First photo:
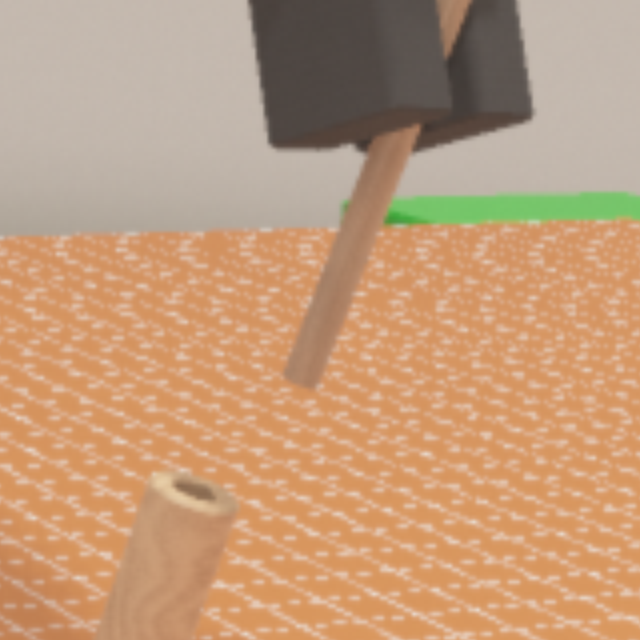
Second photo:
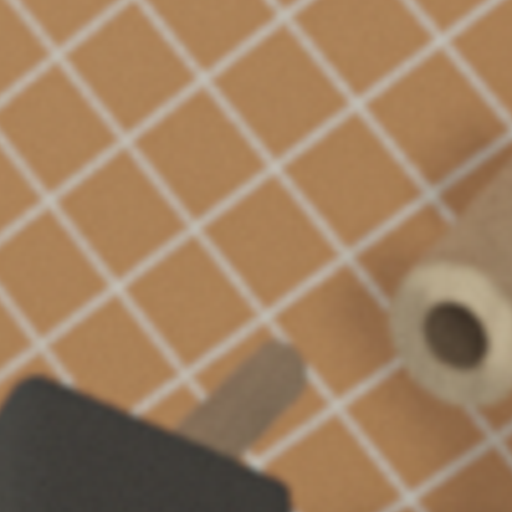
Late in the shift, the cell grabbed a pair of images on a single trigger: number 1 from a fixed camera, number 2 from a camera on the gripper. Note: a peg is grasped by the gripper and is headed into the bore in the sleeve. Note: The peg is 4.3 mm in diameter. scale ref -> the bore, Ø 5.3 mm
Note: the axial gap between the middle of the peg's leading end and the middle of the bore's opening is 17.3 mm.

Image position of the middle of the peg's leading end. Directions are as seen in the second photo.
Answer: [281, 369]

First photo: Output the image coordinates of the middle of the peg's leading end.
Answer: [300, 381]

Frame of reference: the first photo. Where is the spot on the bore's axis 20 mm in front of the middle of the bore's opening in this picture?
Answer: [250, 331]

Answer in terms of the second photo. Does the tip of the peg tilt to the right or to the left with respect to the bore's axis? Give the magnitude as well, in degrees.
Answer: right, 1 degree

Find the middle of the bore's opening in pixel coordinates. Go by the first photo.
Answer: [195, 490]

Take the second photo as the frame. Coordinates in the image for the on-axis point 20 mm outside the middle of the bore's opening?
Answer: [363, 451]

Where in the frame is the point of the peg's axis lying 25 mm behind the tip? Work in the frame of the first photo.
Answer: [381, 173]

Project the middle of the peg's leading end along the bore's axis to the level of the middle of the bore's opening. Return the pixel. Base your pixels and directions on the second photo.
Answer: [366, 280]

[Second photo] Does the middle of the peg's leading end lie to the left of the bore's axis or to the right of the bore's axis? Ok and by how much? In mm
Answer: left, 7.2 mm

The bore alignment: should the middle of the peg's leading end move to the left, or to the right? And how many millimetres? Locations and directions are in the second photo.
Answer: right, 7.2 mm

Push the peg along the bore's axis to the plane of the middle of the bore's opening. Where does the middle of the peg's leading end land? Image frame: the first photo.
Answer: [251, 518]

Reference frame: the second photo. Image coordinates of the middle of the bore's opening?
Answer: [455, 336]

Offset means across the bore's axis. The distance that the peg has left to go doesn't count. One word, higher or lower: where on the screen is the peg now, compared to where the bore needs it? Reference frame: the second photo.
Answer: higher

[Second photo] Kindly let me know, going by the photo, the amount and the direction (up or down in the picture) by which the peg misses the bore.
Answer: Up, 2.8 mm

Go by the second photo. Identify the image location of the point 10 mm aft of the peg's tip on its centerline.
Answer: [218, 431]
